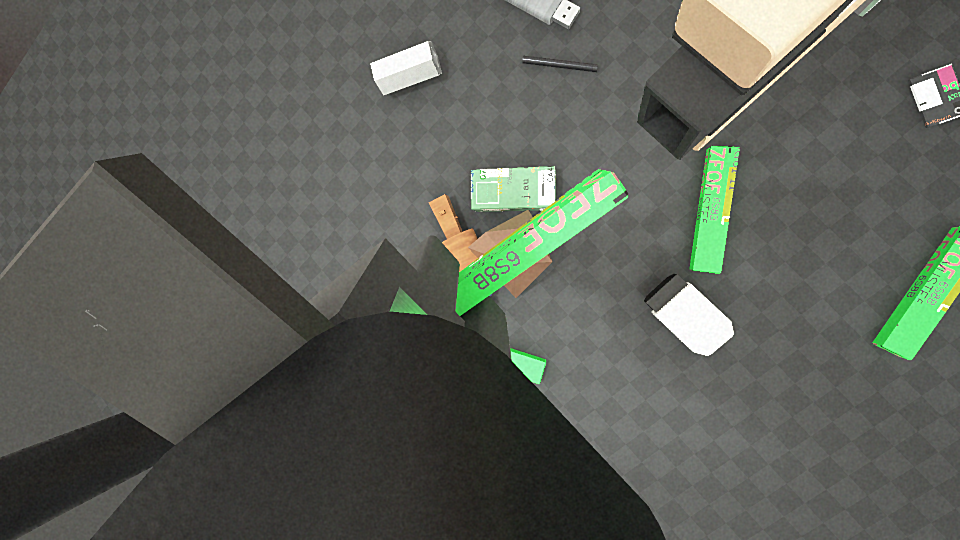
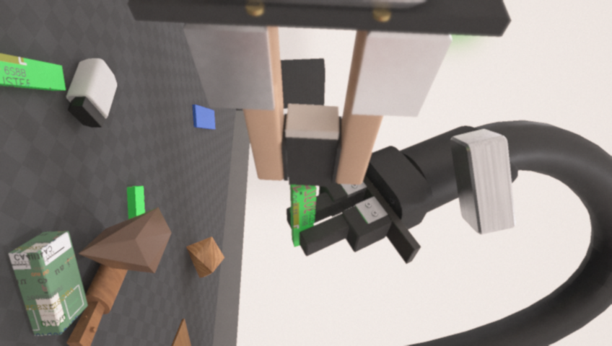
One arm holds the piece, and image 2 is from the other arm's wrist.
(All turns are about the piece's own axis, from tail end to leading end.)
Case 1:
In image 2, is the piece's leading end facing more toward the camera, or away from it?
Toward

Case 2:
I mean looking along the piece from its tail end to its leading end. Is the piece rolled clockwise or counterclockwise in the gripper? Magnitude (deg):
9° counterclockwise

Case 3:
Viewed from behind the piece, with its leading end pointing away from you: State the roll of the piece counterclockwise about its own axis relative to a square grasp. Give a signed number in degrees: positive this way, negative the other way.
9

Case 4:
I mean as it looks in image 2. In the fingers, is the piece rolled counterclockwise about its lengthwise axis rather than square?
No

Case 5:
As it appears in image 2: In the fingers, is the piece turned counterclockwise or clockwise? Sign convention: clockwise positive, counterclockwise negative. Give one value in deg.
9
